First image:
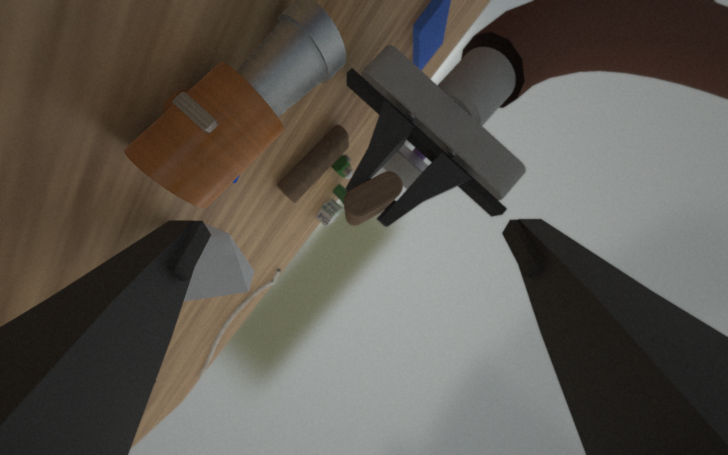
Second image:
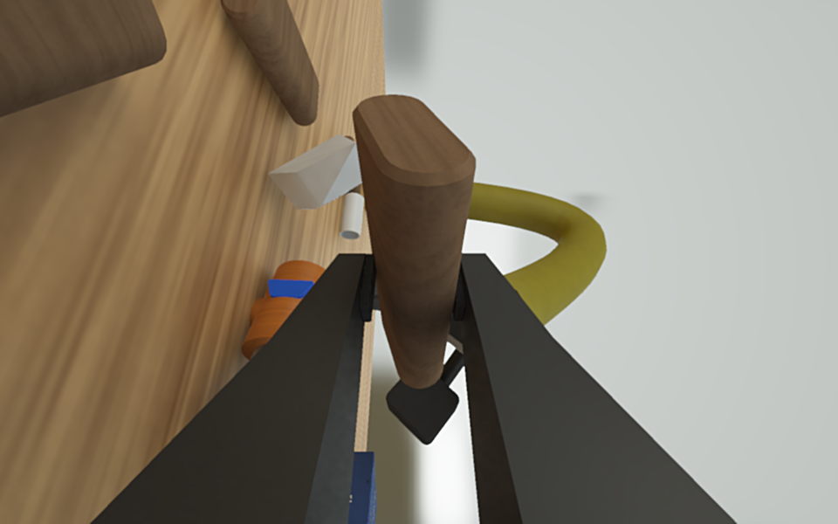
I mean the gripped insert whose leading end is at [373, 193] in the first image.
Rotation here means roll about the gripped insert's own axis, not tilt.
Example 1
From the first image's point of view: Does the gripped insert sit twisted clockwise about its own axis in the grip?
yes
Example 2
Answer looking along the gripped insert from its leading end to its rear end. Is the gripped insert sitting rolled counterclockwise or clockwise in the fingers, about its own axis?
clockwise
